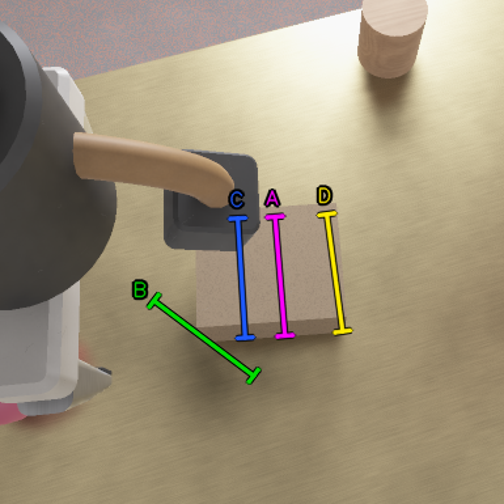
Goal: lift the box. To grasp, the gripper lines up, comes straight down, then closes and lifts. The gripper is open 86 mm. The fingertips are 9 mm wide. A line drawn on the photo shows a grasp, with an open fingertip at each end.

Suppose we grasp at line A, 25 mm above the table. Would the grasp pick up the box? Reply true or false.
true
